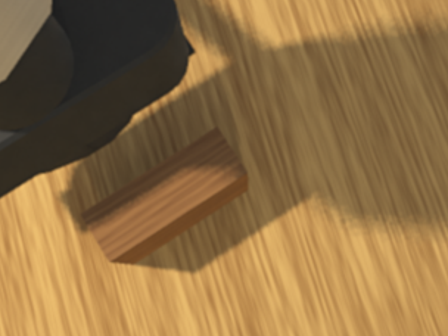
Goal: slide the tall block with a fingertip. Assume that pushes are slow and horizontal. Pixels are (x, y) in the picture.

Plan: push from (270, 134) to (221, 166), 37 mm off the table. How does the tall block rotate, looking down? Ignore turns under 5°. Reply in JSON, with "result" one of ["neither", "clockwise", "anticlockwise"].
{"result": "neither"}

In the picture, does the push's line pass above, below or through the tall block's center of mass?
Through it

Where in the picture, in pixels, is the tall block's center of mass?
(172, 200)

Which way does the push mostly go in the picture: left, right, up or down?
left
